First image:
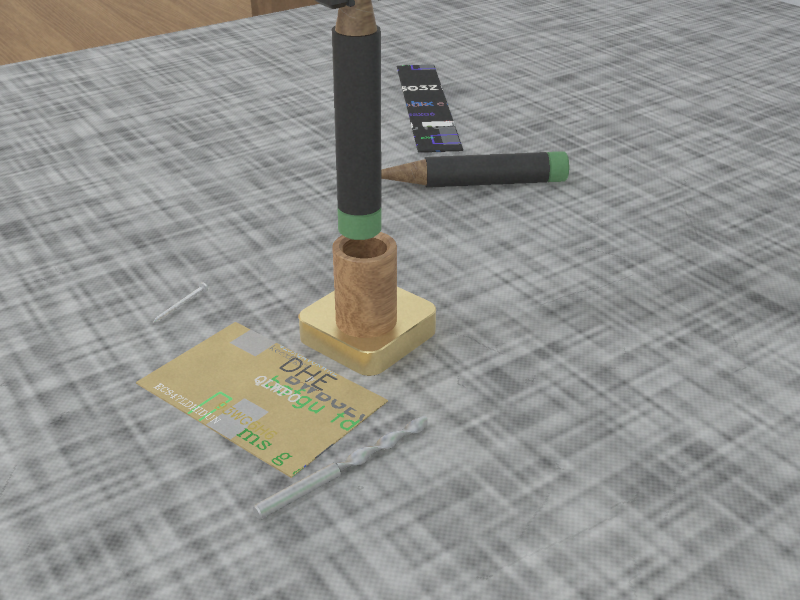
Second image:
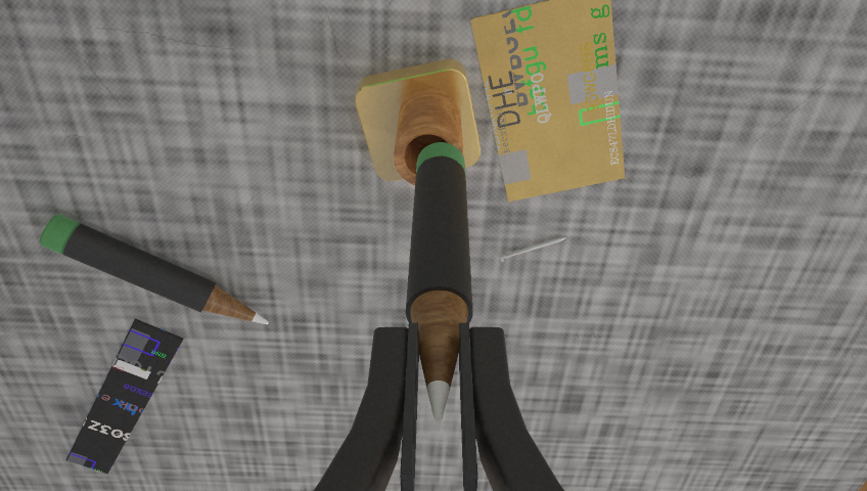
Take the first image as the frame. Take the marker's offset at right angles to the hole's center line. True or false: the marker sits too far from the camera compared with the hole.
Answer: False
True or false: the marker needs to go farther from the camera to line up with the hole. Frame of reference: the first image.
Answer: True
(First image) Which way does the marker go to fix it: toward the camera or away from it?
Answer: Away from the camera, 5.2 mm.
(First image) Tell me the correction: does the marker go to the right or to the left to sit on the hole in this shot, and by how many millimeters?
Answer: To the right, 1.7 millimeters
